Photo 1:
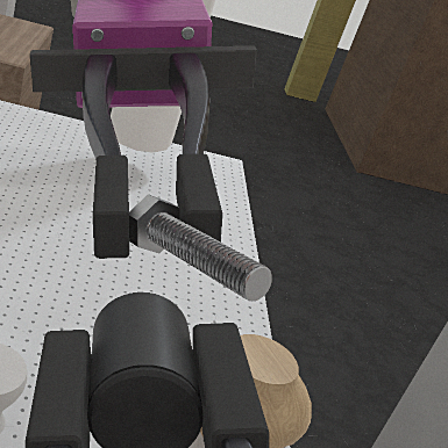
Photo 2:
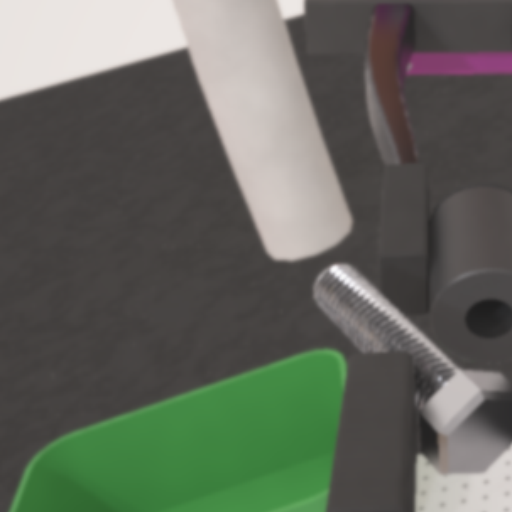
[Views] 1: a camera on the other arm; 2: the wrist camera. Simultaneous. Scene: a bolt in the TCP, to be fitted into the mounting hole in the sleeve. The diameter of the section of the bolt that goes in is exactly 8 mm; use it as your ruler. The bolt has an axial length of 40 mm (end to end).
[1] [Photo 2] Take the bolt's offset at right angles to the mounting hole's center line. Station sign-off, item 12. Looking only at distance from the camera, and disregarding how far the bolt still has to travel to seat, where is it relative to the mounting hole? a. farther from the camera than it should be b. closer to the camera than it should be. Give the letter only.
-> b
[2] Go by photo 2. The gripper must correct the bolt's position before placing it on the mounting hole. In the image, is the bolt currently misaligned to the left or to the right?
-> To the left
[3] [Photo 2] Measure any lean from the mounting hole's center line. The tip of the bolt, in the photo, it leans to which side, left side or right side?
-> left
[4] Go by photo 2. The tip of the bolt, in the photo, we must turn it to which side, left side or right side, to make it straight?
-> right
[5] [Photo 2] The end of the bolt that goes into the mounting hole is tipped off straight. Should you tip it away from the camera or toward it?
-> toward
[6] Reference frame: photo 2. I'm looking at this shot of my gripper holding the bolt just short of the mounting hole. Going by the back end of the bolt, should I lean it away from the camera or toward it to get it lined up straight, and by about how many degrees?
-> Away from the camera, 3°
